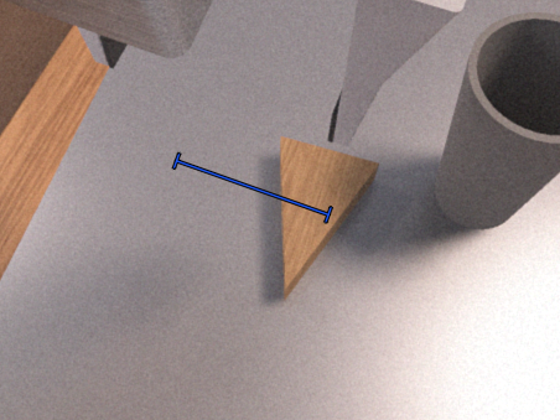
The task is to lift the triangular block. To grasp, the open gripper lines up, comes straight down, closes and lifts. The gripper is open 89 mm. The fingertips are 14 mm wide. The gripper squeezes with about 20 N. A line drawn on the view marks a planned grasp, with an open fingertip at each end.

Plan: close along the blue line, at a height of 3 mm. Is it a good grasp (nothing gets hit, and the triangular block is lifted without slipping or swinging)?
No
